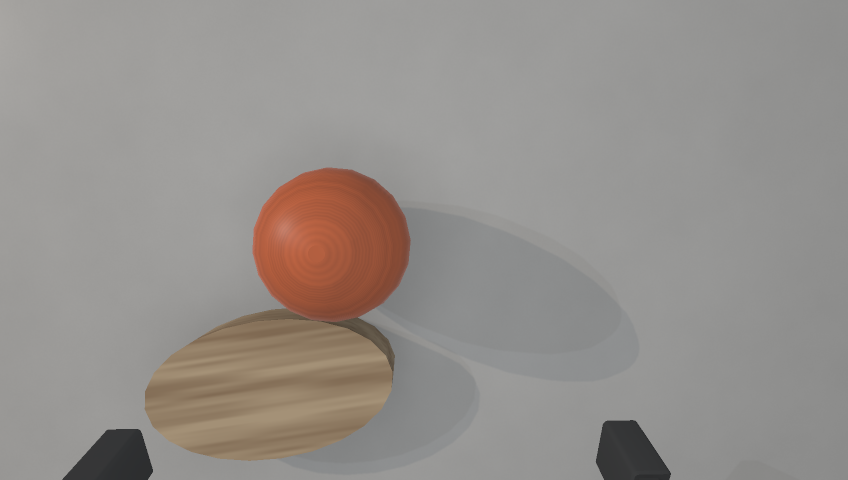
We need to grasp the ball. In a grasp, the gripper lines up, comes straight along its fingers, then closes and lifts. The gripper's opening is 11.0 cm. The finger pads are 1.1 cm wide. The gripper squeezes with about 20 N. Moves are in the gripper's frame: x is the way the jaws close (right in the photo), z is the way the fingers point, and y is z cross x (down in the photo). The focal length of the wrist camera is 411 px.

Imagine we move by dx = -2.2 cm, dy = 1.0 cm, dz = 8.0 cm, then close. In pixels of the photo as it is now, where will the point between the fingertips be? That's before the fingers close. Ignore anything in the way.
[341, 315]

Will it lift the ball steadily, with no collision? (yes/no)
no

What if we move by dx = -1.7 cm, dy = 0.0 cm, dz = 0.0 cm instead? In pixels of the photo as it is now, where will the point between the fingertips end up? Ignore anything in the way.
[306, 447]

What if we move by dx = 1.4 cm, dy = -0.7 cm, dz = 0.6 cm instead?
[430, 403]

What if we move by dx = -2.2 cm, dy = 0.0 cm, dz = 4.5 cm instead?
[324, 341]

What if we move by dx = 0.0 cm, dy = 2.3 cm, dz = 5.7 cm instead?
[390, 374]

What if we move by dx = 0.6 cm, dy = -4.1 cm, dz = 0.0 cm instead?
[395, 296]

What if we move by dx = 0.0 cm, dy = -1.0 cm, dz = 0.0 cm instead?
[374, 413]

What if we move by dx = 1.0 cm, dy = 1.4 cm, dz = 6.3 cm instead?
[416, 344]
